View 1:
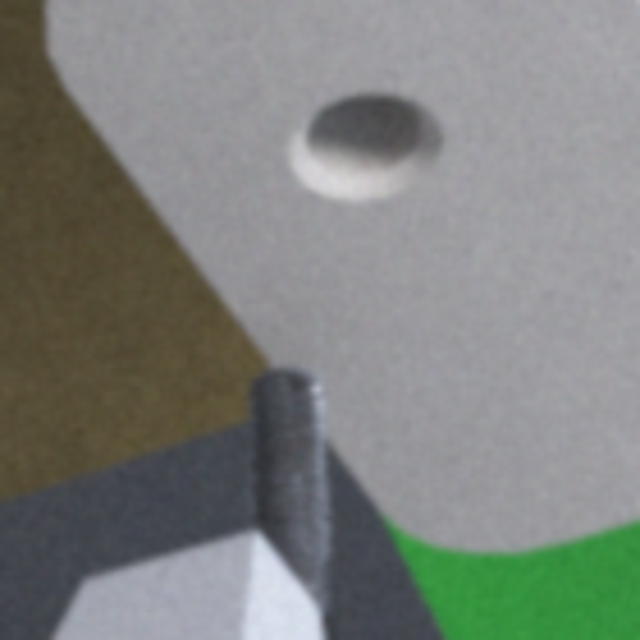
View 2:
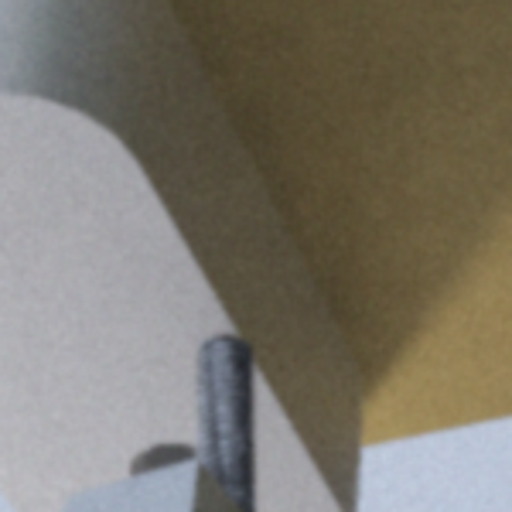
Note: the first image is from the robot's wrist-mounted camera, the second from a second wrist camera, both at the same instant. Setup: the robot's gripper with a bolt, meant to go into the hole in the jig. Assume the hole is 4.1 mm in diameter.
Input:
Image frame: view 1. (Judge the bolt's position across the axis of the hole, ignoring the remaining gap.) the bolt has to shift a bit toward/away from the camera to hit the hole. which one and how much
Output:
toward, 11 mm
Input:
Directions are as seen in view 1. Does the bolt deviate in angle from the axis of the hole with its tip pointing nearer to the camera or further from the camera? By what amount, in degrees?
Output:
Further, 4°
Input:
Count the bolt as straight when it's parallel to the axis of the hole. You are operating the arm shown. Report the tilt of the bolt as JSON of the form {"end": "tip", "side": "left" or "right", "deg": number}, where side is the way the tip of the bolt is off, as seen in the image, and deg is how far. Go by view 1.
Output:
{"end": "tip", "side": "right", "deg": 5}
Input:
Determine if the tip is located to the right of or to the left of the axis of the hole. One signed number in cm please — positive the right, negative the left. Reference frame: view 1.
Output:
-0.4
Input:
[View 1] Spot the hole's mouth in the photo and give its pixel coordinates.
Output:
(366, 148)
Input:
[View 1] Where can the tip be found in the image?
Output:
(286, 387)
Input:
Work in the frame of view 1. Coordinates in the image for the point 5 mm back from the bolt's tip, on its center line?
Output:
(287, 491)
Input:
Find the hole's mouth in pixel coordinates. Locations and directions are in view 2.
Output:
(176, 473)
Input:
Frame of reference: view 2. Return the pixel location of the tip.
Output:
(225, 350)
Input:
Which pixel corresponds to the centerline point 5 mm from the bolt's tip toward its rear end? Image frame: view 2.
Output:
(225, 428)
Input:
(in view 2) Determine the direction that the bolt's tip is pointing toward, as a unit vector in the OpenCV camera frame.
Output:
[-0.01, -0.86, 0.51]
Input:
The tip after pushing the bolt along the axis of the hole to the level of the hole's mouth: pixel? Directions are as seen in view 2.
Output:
(227, 333)
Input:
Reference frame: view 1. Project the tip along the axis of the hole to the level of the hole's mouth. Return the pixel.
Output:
(283, 361)
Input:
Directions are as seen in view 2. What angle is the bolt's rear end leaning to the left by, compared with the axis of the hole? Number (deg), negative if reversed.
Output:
-5
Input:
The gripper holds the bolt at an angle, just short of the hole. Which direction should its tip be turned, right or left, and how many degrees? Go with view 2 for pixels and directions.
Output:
Right, 5 degrees
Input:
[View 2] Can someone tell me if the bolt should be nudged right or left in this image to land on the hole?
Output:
It should be nudged left.
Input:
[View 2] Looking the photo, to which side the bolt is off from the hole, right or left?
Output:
Right
